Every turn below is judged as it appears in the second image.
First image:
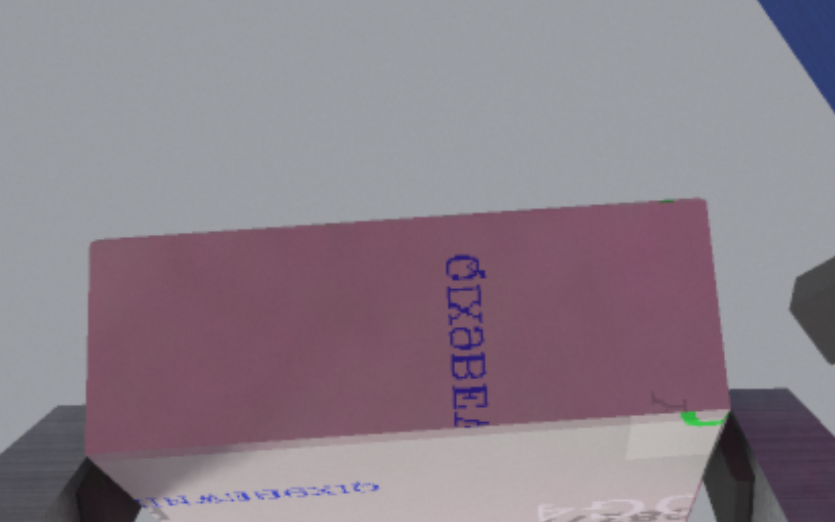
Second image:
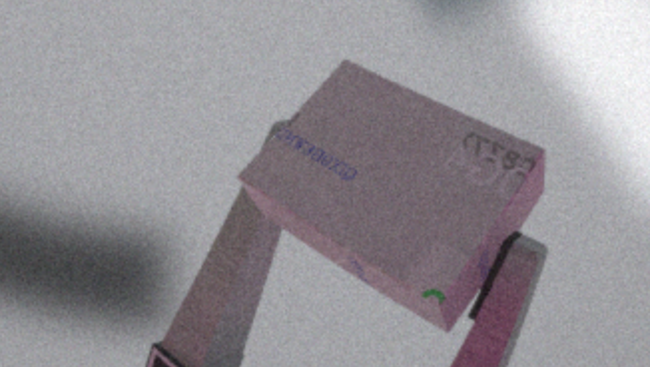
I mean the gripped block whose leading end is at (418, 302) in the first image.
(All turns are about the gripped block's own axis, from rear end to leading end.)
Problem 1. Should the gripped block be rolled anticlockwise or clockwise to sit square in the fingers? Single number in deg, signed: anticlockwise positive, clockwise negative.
1.7
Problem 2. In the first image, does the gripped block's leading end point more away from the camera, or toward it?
away
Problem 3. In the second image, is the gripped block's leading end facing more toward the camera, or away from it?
toward
